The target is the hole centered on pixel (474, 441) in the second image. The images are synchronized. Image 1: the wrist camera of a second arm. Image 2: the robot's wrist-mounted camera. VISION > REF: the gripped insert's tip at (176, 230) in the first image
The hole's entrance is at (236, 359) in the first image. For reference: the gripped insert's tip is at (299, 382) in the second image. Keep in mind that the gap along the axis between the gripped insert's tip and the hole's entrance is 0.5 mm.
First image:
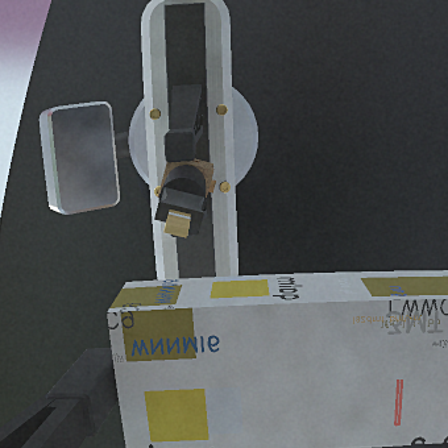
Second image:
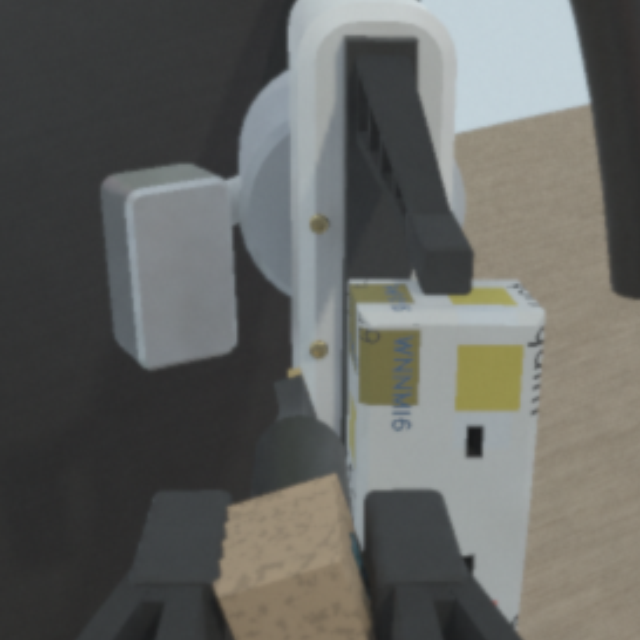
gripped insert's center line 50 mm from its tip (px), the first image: (184, 189)
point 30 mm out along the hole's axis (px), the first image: (237, 313)
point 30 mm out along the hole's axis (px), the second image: (514, 528)
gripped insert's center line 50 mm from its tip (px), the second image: (301, 510)
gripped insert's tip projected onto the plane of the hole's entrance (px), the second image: (299, 381)
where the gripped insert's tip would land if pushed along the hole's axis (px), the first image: (175, 231)
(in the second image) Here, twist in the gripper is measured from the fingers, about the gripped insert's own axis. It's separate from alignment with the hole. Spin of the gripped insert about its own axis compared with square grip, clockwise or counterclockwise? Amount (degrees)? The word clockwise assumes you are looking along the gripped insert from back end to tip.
counterclockwise, 18°
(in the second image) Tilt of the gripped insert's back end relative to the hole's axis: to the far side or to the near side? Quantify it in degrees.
near side, 4°
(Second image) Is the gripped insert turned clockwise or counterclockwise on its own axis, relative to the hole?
counterclockwise
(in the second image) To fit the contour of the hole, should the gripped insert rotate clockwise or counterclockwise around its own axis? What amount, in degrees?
clockwise, 18°
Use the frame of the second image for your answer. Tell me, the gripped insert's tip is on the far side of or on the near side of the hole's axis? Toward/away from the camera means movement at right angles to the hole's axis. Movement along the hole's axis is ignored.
near side
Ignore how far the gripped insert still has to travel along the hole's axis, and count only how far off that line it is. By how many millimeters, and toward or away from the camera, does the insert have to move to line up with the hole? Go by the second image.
18.3 mm away from the camera.
